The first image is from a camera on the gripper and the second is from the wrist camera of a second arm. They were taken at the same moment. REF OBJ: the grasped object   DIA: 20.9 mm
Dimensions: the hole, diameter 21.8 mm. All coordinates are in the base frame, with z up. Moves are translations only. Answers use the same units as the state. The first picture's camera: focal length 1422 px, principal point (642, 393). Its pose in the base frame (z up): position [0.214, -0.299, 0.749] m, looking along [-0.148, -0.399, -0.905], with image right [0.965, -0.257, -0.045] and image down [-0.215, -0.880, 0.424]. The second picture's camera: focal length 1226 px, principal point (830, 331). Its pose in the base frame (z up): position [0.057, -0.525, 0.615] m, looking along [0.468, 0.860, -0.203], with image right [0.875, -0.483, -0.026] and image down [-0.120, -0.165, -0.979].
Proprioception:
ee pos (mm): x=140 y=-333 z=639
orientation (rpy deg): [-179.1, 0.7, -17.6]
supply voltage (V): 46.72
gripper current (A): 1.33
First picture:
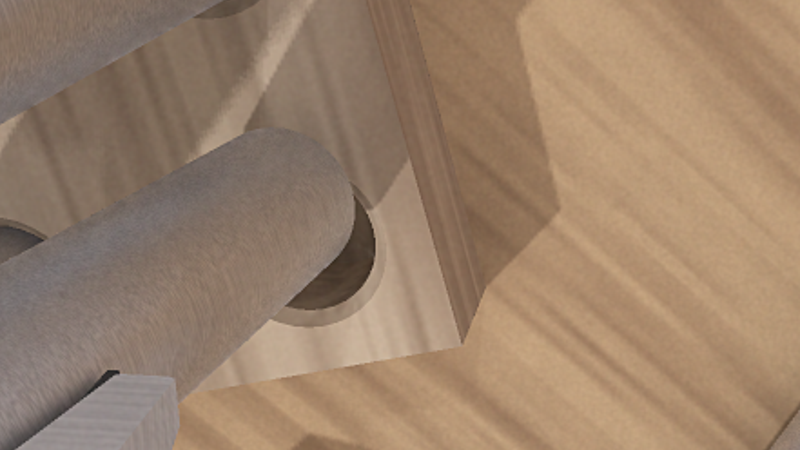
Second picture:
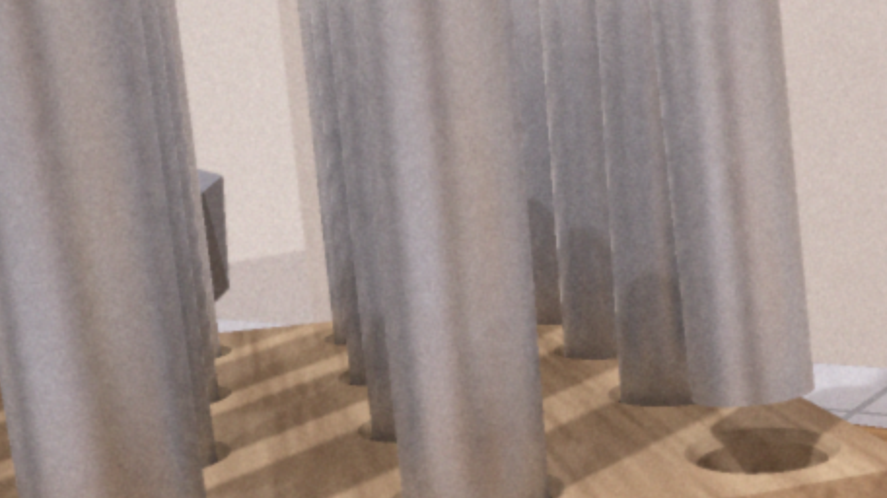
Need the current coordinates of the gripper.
x=140 y=-333 z=639

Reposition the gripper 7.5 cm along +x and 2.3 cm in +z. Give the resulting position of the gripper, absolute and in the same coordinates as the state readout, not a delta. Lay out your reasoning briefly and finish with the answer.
Now at x=140 y=-333 z=639
Move by x=75 y=0 z=23
x: 140 + 75 = 215
y: -333 + 0 = -333
z: 639 + 23 = 662
=> x=215 y=-333 z=662
